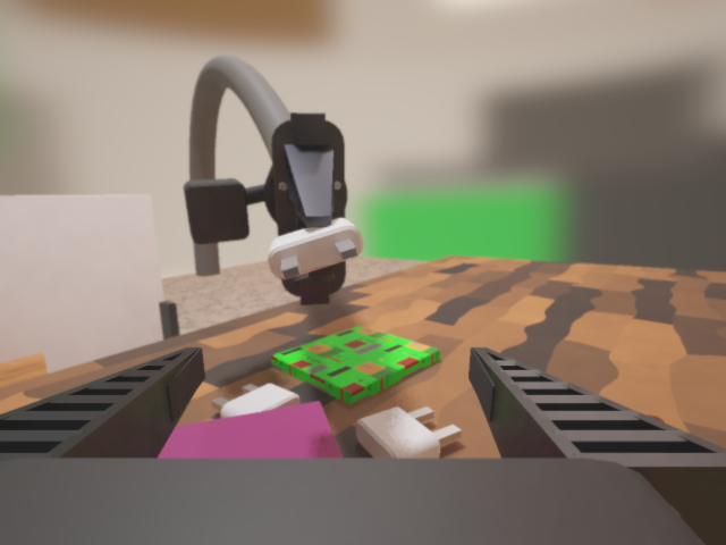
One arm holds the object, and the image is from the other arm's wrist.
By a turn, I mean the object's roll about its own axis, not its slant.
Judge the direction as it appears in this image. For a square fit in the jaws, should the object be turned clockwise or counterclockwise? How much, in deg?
15 degrees clockwise
